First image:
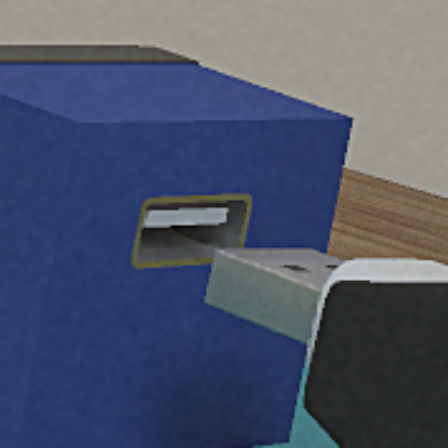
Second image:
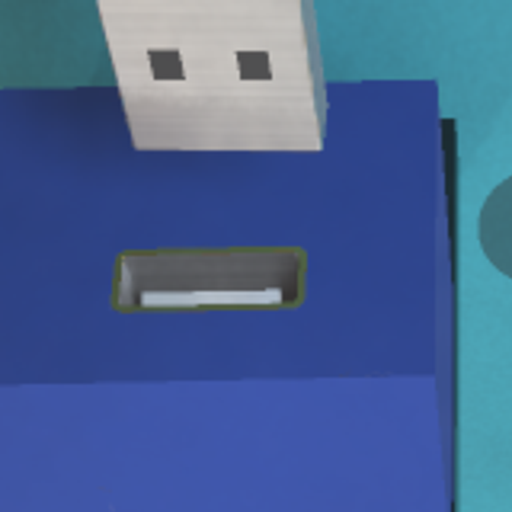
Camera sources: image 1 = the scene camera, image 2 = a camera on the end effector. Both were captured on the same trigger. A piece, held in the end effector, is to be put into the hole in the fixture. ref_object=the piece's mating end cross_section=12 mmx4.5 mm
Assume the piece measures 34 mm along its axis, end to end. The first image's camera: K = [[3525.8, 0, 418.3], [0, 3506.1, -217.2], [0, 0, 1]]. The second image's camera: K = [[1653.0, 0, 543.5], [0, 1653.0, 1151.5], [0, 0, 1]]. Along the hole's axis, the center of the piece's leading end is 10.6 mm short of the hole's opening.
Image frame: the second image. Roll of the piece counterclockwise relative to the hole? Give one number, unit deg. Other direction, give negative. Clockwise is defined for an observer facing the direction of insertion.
-3
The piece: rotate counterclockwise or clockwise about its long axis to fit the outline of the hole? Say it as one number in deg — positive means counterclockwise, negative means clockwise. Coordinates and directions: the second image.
3
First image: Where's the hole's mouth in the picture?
(192, 230)
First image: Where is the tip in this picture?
(257, 275)
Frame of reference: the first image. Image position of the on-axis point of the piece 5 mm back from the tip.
(304, 293)
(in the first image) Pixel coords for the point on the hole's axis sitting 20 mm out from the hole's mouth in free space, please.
(376, 301)
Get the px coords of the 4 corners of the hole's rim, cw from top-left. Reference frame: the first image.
(146, 204), (248, 199), (237, 255), (134, 262)
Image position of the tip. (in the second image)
(231, 128)
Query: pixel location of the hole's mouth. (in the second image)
(209, 279)
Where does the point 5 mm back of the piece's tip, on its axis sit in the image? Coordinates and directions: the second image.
(216, 51)
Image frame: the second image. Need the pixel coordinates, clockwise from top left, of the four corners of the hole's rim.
(123, 255), (299, 252), (296, 303), (118, 307)
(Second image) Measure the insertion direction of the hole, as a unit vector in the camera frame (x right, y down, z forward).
[0.01, 0.37, 0.93]
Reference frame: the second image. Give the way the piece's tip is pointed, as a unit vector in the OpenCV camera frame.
[0.01, 0.37, 0.93]
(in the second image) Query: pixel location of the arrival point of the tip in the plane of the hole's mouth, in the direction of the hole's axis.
(260, 272)
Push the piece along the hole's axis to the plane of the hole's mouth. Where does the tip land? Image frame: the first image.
(162, 238)
